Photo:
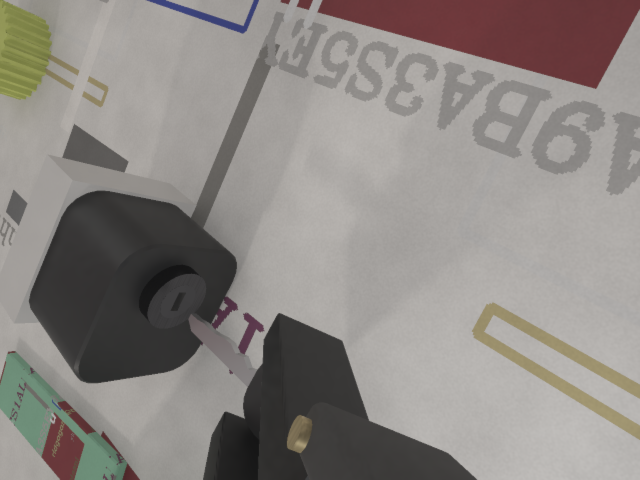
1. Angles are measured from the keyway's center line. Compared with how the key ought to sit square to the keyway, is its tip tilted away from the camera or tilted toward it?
Toward it
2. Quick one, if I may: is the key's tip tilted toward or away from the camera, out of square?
Toward
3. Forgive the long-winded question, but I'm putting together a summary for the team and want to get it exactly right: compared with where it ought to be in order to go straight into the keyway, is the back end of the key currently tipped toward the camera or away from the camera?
Away
